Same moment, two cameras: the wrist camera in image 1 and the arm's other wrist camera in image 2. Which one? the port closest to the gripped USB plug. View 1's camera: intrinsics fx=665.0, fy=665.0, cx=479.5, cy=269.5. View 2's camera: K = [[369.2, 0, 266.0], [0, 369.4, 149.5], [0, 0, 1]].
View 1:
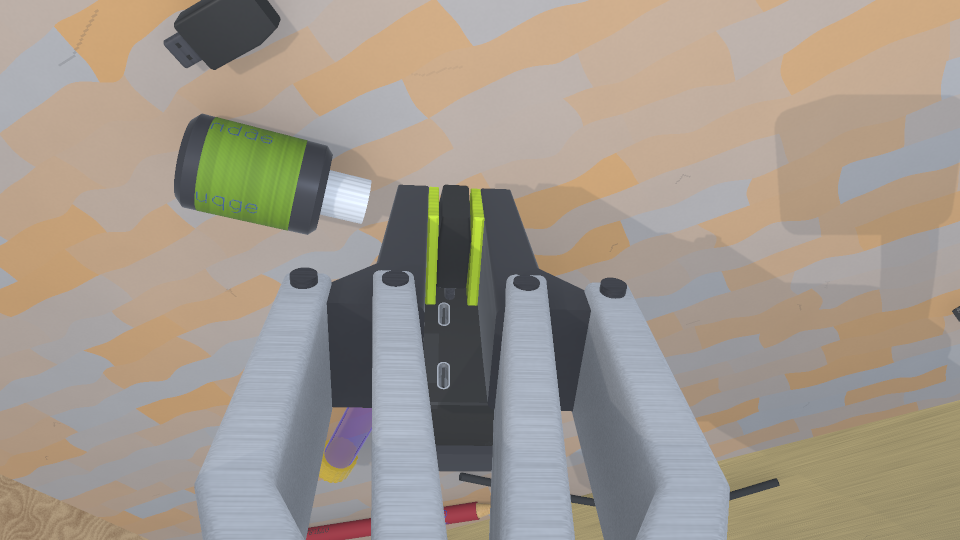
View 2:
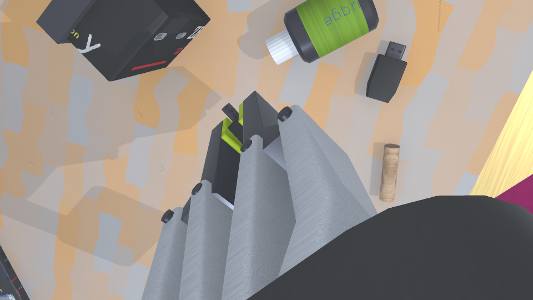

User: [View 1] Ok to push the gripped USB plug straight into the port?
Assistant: Yes. It's lined up and straight, so push it straight in.
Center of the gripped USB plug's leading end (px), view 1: [449, 288]
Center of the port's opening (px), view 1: [443, 375]
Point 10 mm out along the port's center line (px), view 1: [445, 354]
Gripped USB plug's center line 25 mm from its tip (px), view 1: [455, 212]
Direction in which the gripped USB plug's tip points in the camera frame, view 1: [-0.08, 0.70, 0.71]
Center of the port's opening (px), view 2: [160, 36]
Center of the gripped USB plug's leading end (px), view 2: [225, 105]
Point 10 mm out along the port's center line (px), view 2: [178, 55]
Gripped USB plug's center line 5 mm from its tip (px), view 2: [233, 114]
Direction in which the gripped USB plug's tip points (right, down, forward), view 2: [-0.67, -0.73, -0.14]
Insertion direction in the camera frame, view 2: [-0.68, -0.72, -0.14]
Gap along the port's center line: 37 mm
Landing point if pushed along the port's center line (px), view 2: [160, 36]
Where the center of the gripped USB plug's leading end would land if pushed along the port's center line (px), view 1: [443, 375]
